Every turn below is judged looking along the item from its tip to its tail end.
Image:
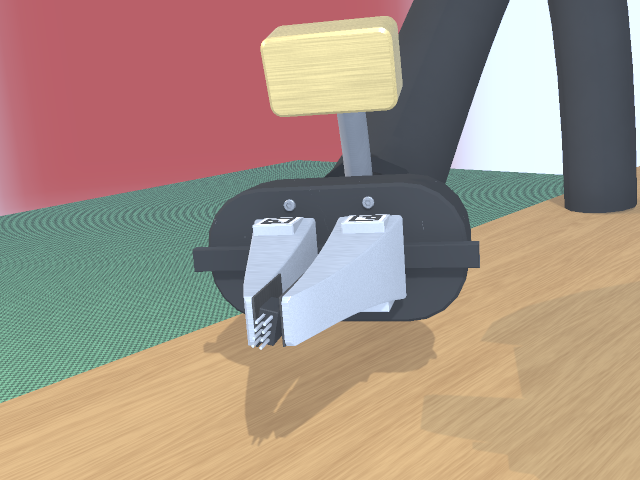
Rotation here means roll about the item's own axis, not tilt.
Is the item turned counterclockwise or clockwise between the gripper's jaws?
clockwise

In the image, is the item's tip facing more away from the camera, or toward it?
toward
